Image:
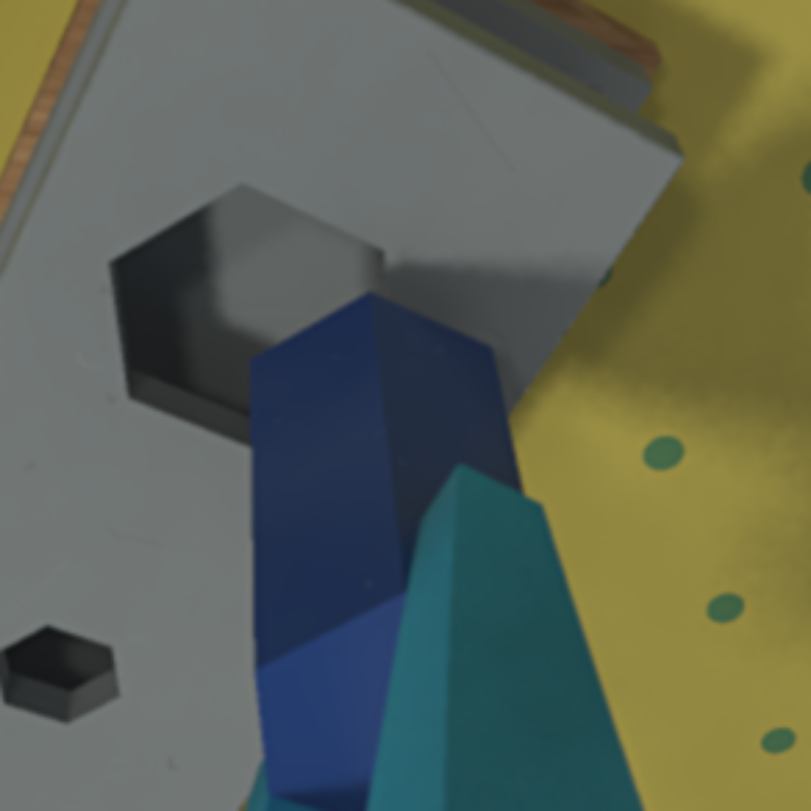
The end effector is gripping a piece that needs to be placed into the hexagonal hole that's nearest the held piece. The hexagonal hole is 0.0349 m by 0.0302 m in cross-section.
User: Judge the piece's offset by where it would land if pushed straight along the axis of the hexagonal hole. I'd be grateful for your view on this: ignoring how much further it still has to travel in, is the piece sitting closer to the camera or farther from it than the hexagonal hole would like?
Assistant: farther
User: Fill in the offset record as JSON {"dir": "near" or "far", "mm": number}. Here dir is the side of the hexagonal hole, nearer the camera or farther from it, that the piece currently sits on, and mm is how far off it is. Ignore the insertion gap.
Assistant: {"dir": "far", "mm": 7.7}
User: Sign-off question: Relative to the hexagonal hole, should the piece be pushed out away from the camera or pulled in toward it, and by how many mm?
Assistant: In toward the camera, 7.7 mm
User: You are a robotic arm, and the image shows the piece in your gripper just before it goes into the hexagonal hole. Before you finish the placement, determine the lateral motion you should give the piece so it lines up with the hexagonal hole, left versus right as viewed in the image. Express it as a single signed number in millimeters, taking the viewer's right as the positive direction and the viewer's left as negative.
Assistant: -12.8 mm
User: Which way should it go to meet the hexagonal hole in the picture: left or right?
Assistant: Left
